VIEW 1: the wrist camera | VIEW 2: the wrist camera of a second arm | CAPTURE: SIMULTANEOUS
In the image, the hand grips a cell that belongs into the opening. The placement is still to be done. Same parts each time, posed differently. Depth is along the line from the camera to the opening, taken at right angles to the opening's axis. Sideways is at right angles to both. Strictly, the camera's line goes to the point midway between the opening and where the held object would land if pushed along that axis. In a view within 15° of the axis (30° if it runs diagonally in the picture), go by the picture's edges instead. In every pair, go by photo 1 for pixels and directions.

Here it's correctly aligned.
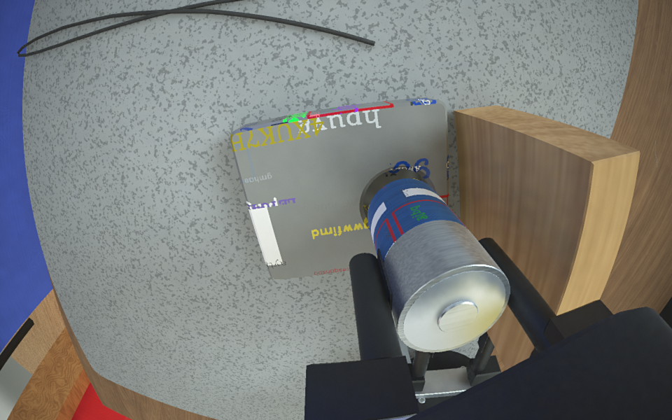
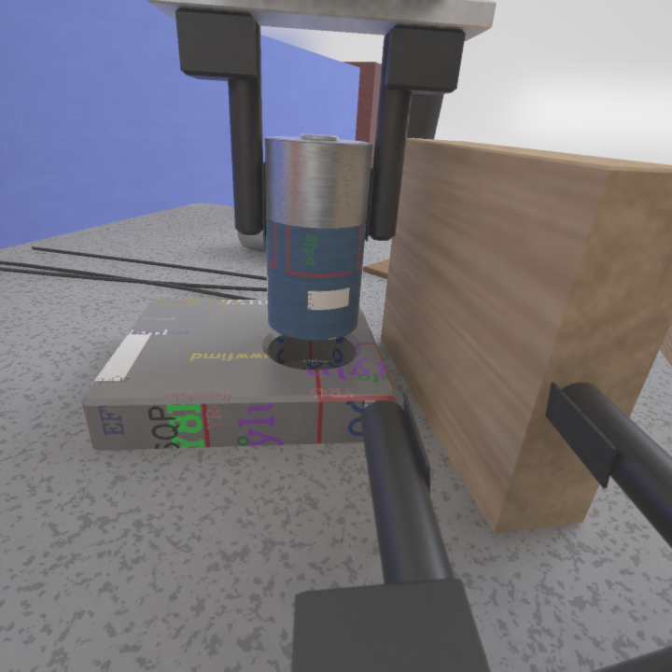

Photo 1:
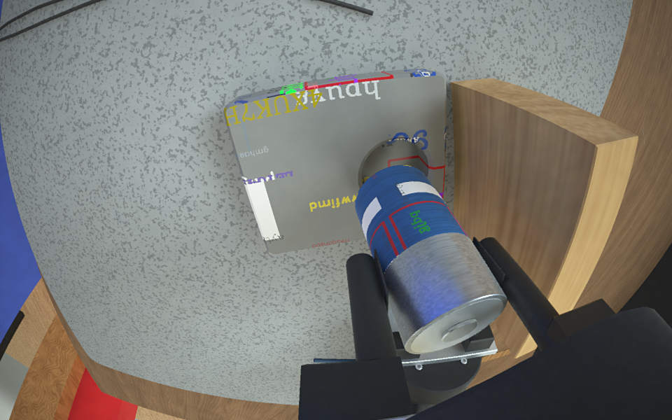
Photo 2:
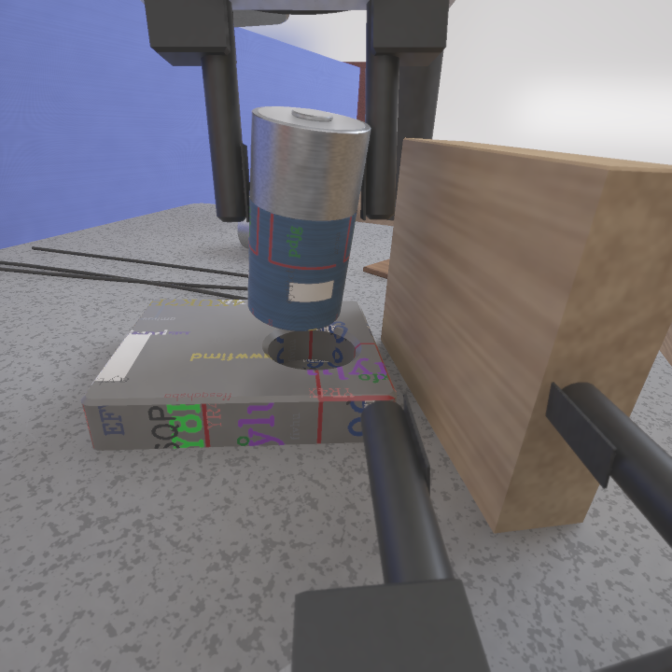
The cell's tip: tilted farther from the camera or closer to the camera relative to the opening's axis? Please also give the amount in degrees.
closer, 9.6 deg
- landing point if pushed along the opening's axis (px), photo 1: (383, 180)

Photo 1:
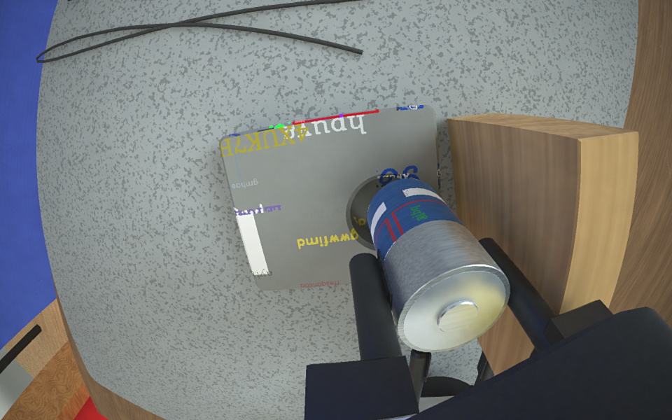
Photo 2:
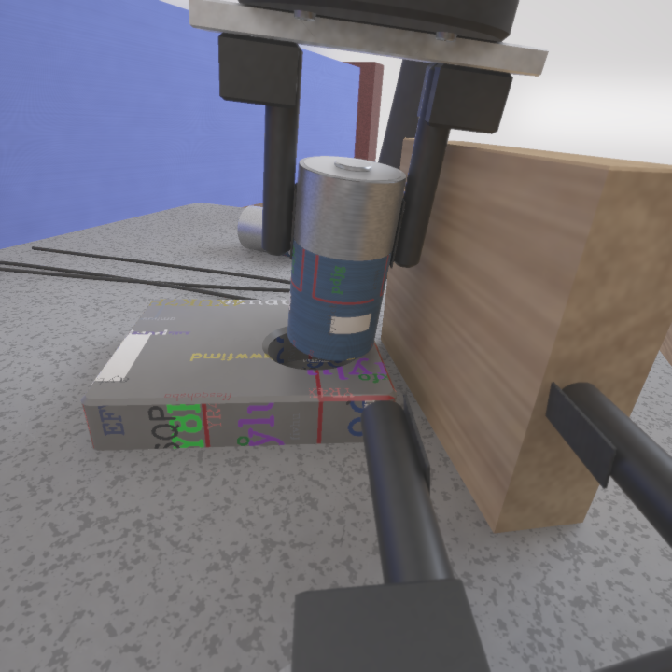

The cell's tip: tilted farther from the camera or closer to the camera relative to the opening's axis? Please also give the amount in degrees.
closer, 7.1 deg
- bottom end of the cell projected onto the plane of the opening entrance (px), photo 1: (402, 211)
